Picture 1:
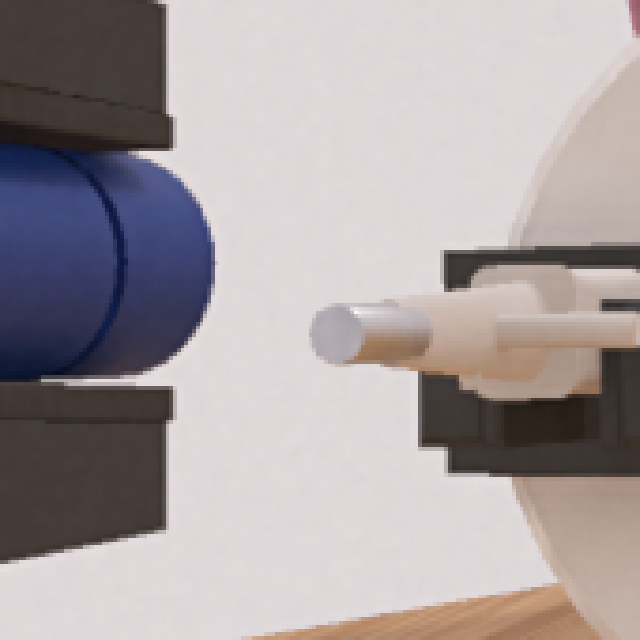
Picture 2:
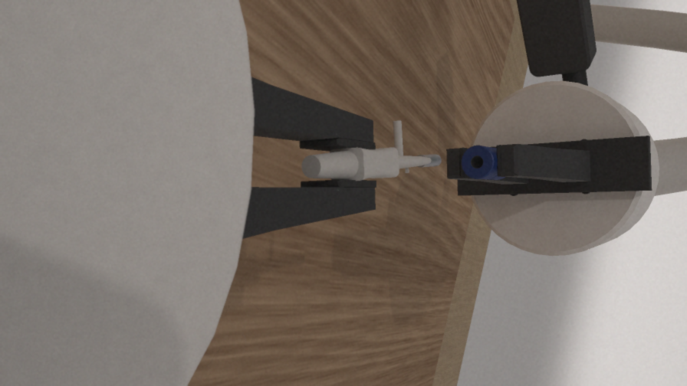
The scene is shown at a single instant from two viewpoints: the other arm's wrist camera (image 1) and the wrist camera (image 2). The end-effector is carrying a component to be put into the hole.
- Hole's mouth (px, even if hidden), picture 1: (119, 266)
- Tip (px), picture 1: (336, 334)
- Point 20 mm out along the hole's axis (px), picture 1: (283, 269)
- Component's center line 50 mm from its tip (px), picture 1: (577, 331)
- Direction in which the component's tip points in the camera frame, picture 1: [-0.45, 0.03, -0.89]
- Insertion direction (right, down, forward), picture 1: [-0.50, 0.04, -0.86]
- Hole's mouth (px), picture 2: (477, 162)
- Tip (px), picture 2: (435, 160)
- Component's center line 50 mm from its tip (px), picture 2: (357, 164)
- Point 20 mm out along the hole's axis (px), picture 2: (456, 159)
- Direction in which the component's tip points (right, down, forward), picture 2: [0.52, -0.07, 0.85]
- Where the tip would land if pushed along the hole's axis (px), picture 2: (466, 163)
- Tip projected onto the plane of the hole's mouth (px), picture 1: (117, 338)

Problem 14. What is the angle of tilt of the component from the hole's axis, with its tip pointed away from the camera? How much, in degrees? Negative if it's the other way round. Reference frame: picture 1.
-3

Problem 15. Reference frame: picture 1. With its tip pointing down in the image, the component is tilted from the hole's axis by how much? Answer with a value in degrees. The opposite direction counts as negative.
0

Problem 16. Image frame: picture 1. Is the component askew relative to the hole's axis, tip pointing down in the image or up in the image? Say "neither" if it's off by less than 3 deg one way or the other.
neither

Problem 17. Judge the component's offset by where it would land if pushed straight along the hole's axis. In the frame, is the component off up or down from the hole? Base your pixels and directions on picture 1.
down

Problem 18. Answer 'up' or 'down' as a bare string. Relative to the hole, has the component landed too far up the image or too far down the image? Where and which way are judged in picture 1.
down

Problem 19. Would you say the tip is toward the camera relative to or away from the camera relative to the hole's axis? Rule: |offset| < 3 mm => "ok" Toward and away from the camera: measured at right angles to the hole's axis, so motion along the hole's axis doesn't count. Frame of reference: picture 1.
ok

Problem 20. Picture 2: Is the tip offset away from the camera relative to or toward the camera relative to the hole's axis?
Away

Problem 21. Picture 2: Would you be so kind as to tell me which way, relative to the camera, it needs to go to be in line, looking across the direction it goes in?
Toward the camera
